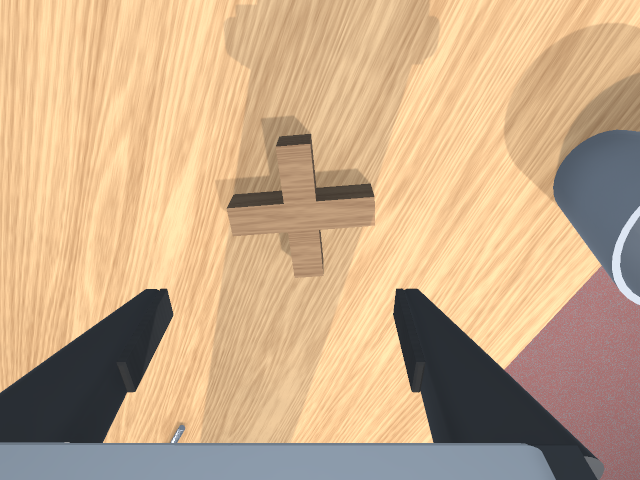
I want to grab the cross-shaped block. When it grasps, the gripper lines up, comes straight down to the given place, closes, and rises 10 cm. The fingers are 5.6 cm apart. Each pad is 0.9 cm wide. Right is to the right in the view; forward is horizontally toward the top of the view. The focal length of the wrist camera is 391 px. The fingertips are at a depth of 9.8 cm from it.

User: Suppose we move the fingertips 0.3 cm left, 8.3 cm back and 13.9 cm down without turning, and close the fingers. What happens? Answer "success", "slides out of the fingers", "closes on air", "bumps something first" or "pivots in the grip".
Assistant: success

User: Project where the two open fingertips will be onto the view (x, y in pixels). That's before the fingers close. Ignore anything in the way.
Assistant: (260, 267) and (344, 267)

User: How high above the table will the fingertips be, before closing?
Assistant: 1.1 cm
